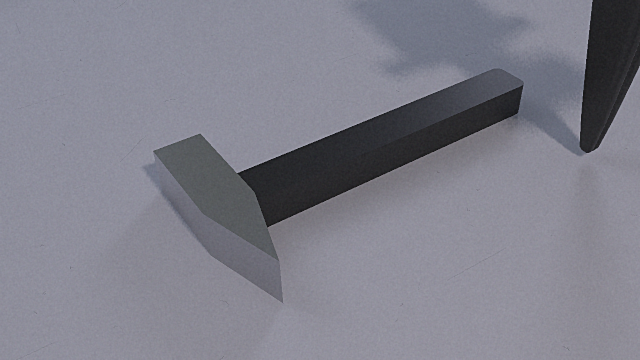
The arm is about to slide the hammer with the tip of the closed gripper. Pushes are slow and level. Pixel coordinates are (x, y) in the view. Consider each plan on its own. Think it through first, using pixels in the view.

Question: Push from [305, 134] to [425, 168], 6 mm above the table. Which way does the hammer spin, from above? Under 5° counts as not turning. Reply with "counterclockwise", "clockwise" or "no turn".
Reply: Center of mass: [236, 197]
Looking along the push, its line passes 66 mm left of the center of mass.
Pushing on the left turns it clockwise.
Answer: clockwise

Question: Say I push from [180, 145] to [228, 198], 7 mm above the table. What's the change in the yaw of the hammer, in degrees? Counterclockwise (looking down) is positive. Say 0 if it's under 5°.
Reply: Center of mass: [236, 197]
Looking along the push, its line passes 1 mm right of the center of mass.
That leaves almost no lever to turn it.
Answer: 0
